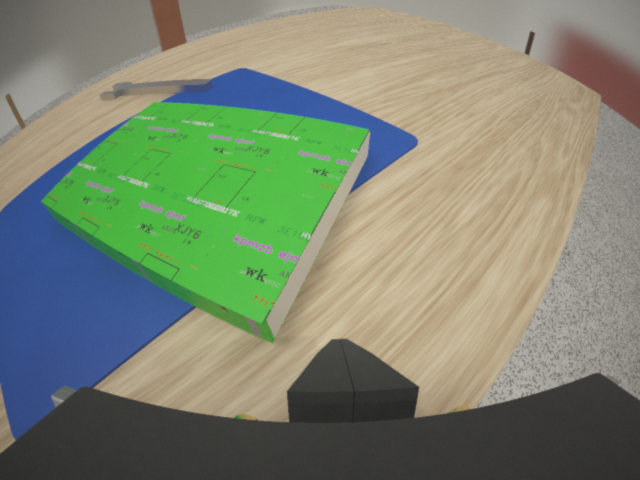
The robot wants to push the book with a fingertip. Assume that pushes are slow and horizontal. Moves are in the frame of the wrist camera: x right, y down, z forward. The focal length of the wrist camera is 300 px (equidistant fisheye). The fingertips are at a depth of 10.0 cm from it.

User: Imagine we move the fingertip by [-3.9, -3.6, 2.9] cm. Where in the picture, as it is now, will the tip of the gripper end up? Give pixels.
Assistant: [245, 245]

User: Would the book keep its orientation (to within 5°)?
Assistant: Yes
